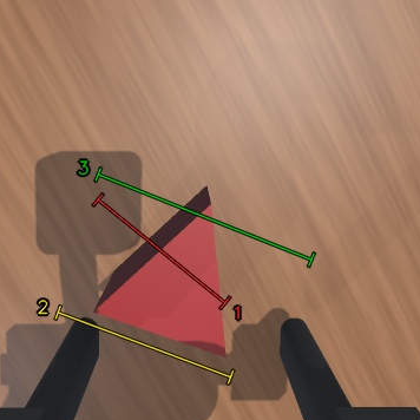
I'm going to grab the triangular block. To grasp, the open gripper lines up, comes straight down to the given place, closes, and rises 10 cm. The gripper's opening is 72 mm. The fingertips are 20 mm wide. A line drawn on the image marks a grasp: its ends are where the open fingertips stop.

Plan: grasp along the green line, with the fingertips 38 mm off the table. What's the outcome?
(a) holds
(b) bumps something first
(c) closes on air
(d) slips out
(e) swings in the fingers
c
